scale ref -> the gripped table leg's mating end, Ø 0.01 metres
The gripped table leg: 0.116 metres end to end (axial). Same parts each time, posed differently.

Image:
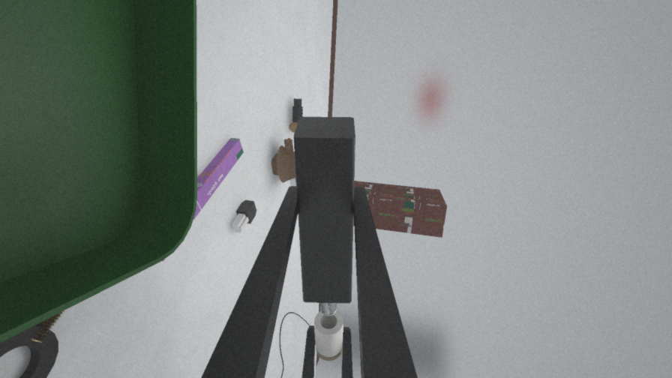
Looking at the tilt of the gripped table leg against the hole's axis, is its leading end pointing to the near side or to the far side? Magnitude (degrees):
0°
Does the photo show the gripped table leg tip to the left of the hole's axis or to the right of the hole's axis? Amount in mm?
0 mm
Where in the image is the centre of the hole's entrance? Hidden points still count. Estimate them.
(328, 321)

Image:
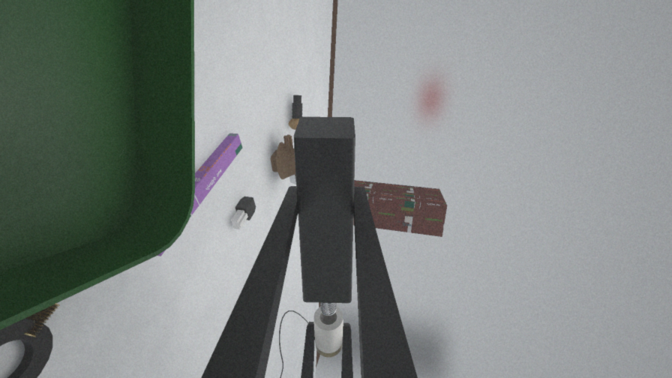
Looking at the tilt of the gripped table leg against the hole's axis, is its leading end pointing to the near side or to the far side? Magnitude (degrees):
0°
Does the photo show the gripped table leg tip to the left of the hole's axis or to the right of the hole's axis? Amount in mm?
0 mm
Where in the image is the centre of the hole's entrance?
(328, 316)

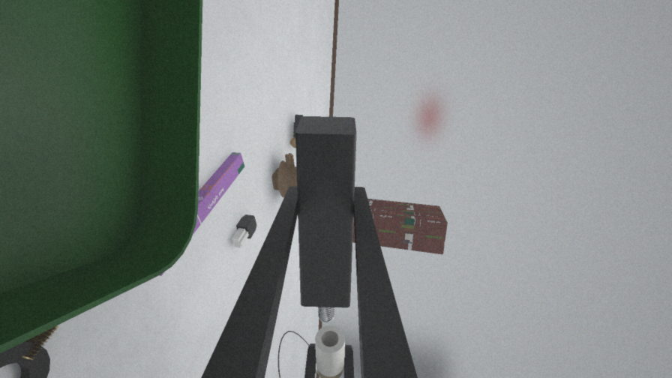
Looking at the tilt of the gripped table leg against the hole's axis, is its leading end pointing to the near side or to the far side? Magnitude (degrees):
0°
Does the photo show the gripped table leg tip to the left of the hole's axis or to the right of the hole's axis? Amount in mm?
Left, 2 mm
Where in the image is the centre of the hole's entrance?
(330, 338)

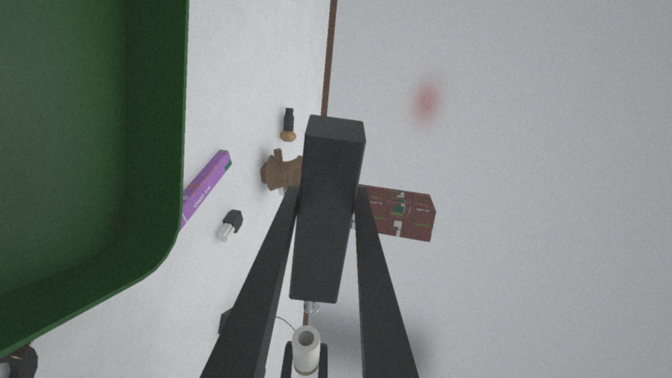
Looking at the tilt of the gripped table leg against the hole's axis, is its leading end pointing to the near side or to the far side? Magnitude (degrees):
Far side, 1°
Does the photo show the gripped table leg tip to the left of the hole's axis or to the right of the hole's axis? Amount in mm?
Right, 3 mm
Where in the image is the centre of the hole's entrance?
(306, 338)

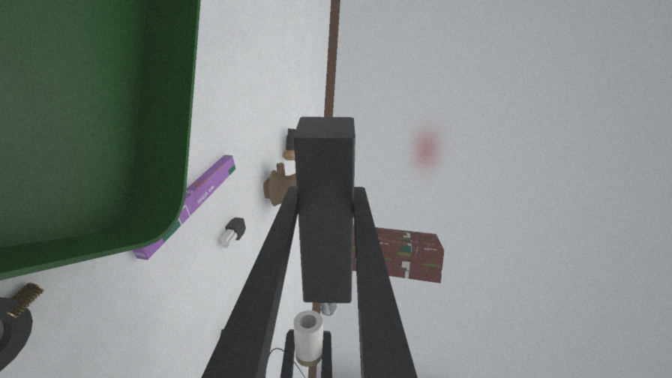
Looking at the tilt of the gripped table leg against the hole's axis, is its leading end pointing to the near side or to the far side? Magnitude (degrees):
Far side, 9°
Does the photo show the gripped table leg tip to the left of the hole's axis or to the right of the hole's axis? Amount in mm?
Right, 13 mm
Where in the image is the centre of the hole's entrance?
(308, 321)

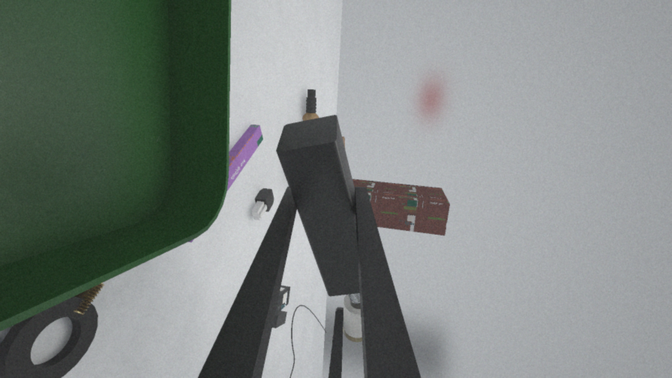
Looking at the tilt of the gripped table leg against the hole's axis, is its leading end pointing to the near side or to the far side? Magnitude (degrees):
Far side, 7°
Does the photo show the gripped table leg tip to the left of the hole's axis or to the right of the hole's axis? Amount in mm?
Left, 1 mm
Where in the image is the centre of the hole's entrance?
(358, 301)

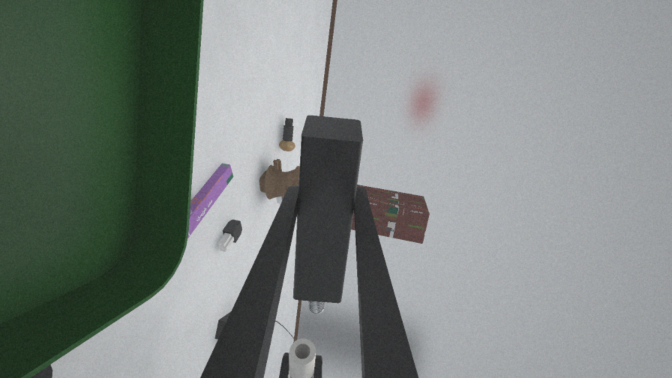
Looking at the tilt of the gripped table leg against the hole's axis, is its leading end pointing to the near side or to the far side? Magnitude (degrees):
0°
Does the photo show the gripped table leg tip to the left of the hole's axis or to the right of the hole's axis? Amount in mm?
Right, 7 mm
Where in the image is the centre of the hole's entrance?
(302, 351)

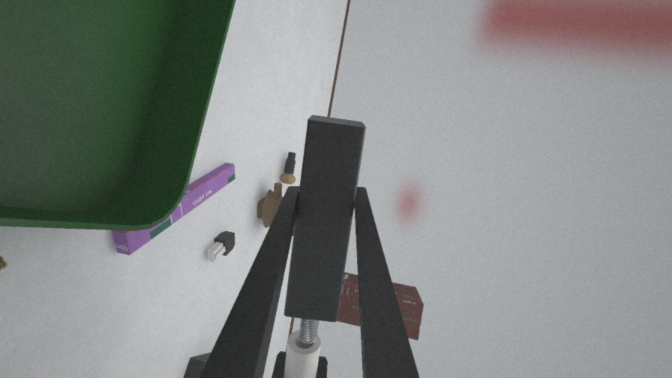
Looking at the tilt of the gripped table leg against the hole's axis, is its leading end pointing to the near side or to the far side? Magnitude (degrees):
Far side, 3°
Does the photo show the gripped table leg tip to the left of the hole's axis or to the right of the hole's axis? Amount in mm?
Right, 1 mm
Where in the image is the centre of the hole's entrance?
(304, 341)
